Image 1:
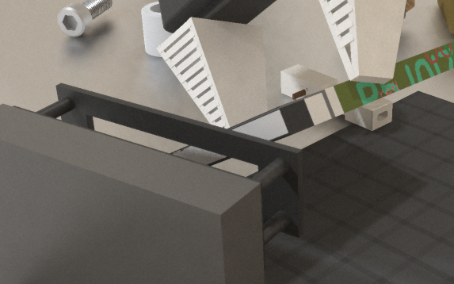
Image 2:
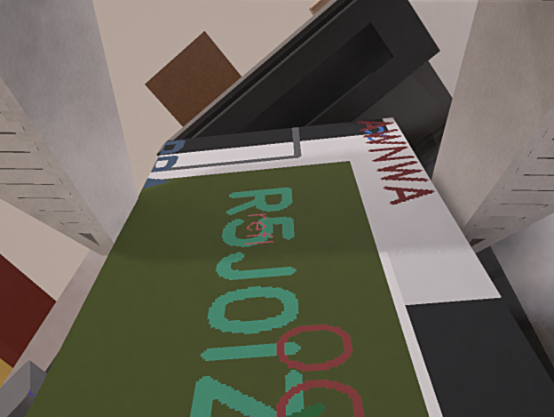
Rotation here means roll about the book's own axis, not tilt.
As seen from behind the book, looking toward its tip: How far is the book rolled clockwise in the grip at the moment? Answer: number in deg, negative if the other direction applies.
-7
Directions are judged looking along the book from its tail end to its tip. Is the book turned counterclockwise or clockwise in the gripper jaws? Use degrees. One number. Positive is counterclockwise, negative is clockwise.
7
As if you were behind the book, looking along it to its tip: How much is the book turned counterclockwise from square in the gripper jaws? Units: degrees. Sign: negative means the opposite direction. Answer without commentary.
7
